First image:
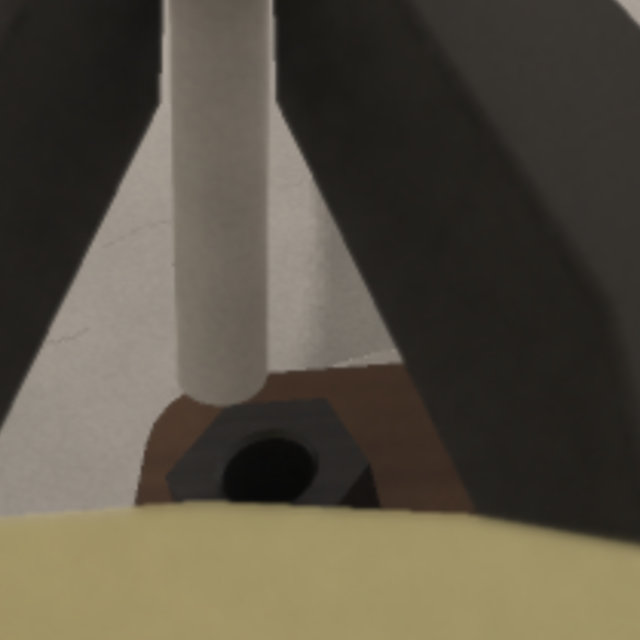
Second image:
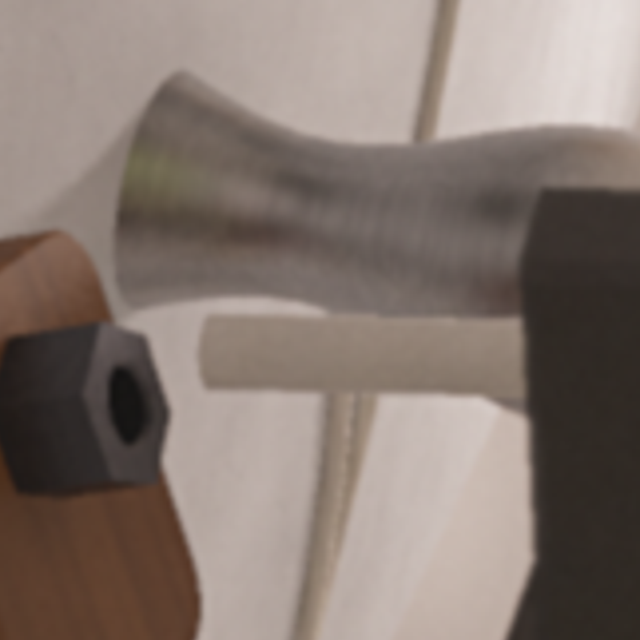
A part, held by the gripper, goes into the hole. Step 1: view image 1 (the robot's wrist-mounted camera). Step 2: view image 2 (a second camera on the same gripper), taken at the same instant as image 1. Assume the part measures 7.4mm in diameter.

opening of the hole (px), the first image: [266, 469]
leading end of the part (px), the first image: [221, 372]
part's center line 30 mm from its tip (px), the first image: [219, 70]
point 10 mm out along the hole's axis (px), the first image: [241, 379]
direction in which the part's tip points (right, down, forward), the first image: [-0.01, 0.89, 0.46]
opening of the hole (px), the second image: [130, 404]
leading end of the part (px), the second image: [210, 351]
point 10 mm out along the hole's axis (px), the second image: [233, 388]
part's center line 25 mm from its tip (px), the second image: [474, 358]
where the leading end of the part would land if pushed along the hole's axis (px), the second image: [137, 363]
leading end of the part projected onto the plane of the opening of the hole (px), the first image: [240, 436]
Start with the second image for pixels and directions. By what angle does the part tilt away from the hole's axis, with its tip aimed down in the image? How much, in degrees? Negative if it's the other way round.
-10
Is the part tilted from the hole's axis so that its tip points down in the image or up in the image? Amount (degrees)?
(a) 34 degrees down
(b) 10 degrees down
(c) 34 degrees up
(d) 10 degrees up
d
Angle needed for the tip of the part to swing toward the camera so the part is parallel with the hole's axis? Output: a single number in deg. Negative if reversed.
-6
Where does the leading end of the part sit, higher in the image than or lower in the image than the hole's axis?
higher
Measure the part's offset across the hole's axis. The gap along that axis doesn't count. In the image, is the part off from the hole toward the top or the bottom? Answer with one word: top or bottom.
top
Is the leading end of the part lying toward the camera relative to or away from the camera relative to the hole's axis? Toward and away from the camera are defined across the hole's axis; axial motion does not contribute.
away
